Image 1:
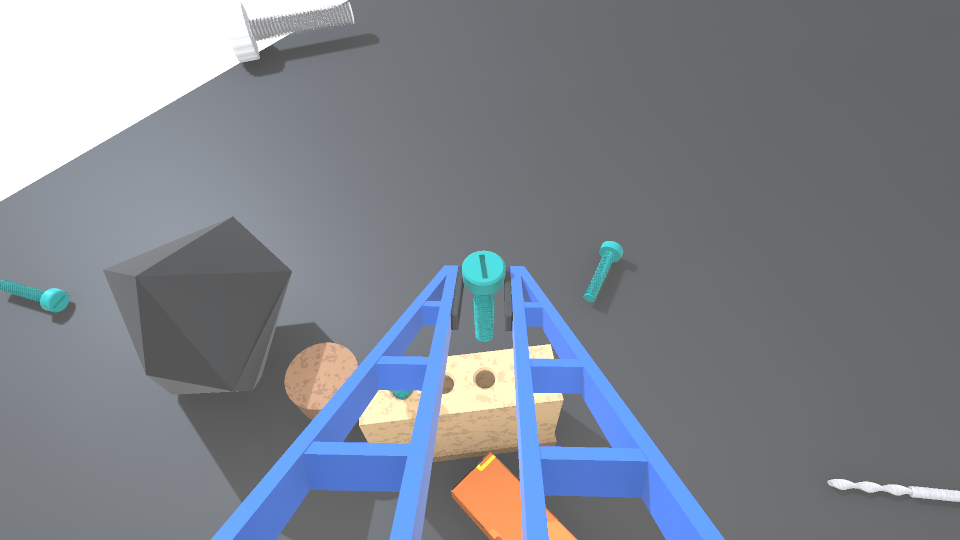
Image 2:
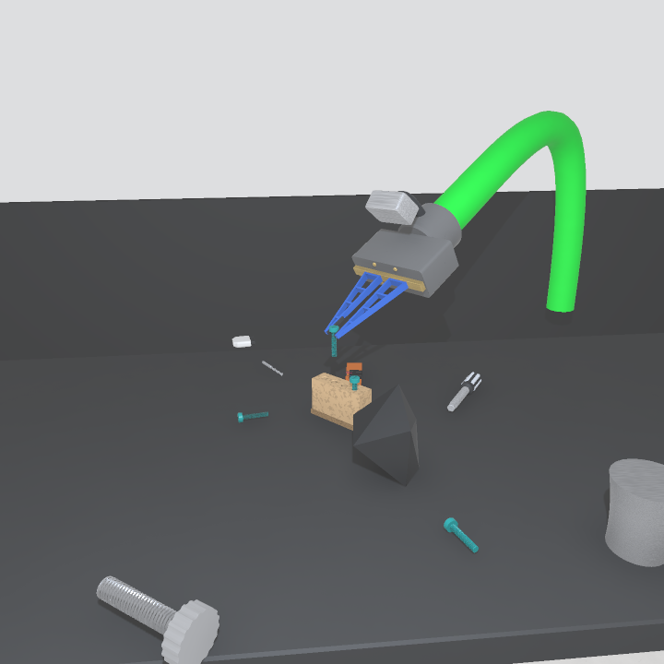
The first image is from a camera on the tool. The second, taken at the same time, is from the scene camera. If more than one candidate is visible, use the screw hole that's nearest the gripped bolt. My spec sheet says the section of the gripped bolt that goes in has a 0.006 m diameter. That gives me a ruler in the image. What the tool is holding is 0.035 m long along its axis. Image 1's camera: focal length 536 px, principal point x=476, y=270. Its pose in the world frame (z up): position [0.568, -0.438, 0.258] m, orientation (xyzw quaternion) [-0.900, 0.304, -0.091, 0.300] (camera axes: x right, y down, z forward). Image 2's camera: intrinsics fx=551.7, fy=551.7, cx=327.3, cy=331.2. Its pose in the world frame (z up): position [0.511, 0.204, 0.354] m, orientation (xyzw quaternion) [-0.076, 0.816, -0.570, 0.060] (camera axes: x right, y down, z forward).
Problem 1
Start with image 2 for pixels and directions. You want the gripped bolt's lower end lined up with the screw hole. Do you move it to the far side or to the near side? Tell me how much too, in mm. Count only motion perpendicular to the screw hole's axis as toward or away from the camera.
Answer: near side, 0.1 mm
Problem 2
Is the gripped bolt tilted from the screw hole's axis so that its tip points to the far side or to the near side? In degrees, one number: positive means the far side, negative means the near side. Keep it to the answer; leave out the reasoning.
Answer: -0.1
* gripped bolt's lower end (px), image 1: x=484, y=334
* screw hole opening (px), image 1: x=485, y=378
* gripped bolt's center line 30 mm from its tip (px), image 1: x=483, y=278
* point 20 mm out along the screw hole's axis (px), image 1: x=484, y=352
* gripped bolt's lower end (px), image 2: x=334, y=355
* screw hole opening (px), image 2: x=334, y=381
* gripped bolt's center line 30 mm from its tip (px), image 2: x=334, y=331
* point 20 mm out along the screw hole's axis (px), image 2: x=334, y=365
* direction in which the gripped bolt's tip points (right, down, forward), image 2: [0.01, 0.94, 0.34]
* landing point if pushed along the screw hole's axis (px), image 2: x=334, y=381
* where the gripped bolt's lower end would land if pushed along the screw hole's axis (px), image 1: x=485, y=378
